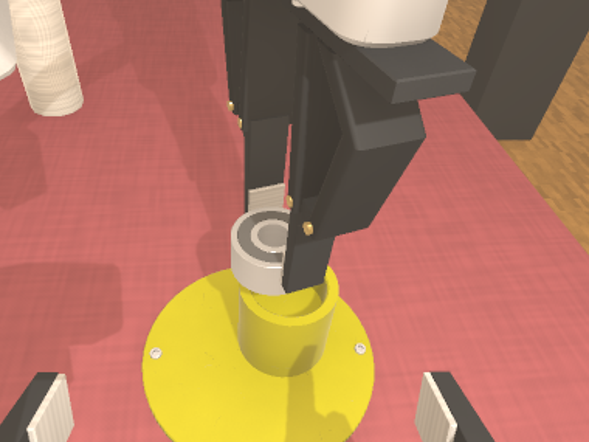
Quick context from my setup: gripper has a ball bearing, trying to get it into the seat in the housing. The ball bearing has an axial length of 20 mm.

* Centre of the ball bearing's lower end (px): [271, 262]
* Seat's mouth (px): [289, 283]
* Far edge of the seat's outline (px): [291, 255]
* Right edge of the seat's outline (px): [327, 288]
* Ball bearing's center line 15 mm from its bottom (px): [273, 242]
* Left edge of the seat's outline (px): [250, 279]
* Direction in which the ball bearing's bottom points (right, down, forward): [-0.06, 0.71, 0.70]
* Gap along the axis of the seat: 22 mm
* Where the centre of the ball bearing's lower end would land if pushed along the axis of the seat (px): [269, 289]
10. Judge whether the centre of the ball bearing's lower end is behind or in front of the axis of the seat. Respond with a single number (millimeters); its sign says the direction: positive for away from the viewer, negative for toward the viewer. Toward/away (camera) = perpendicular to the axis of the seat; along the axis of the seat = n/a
-5
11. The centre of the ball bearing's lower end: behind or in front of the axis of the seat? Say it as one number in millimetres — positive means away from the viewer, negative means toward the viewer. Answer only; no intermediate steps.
-5
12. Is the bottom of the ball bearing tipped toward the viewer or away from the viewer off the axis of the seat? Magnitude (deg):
0°
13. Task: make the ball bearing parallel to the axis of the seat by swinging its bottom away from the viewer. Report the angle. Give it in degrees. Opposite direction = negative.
0
